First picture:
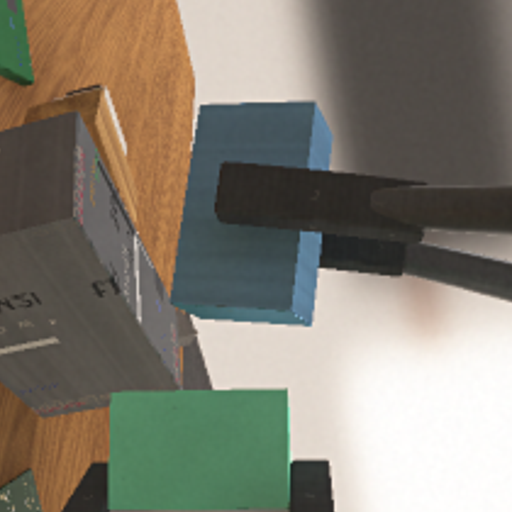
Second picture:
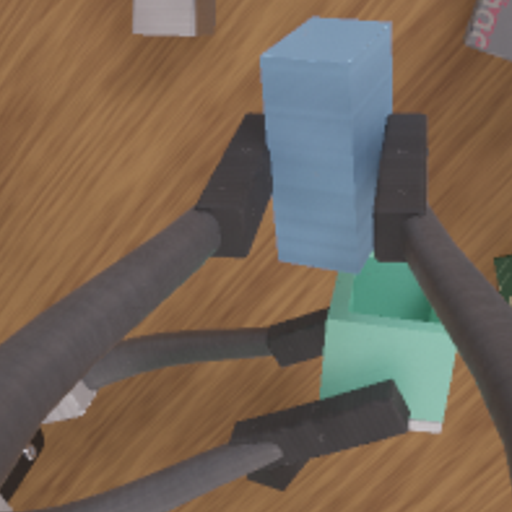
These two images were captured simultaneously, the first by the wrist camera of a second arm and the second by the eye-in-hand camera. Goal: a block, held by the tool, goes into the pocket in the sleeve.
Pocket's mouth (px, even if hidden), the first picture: [206, 403]
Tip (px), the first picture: [242, 315]
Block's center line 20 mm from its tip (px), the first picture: [255, 209]
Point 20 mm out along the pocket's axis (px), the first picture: [207, 303]
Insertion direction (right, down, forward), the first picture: [0.02, 0.98, -0.20]
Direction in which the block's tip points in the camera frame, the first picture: [-0.11, 0.99, -0.06]
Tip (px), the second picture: [339, 235]
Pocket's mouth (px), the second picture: [396, 287]
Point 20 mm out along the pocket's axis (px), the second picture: [408, 197]
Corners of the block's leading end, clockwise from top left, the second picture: [323, 202], [395, 211], [358, 274], [278, 261]
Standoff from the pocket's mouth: 13.6 mm
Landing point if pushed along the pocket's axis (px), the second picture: [333, 298]
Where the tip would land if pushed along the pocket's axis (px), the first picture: [242, 389]

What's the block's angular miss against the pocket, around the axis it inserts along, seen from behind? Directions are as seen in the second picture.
14 degrees clockwise

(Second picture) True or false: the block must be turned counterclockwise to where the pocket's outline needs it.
True

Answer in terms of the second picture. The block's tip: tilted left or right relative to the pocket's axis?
Right

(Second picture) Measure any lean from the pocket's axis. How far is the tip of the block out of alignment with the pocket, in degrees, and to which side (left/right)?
8 degrees, right

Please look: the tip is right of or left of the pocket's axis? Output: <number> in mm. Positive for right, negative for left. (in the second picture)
-12.0

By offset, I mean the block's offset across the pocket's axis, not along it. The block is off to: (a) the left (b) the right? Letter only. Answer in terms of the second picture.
a

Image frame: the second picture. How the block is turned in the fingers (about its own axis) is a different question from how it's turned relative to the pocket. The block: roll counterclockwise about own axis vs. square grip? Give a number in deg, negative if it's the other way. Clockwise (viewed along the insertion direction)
-14

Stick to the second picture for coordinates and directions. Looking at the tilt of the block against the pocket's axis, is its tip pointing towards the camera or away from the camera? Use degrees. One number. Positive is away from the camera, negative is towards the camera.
8

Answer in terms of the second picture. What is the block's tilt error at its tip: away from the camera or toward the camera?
The tip is off by 8° away from the camera.

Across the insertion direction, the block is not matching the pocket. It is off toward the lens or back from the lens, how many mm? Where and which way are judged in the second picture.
Toward the lens, 7.8 mm.

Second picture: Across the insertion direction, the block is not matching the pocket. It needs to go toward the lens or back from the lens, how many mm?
Back from the lens, 7.8 mm.

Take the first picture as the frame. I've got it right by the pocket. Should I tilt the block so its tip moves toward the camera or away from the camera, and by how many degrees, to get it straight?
Tip toward the camera, 9°

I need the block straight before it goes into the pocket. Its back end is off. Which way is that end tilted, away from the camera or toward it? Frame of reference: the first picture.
Toward the camera.

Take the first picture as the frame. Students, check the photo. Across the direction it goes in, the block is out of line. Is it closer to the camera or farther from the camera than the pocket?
Closer

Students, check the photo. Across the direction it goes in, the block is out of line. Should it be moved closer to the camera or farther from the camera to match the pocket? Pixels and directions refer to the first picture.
Farther
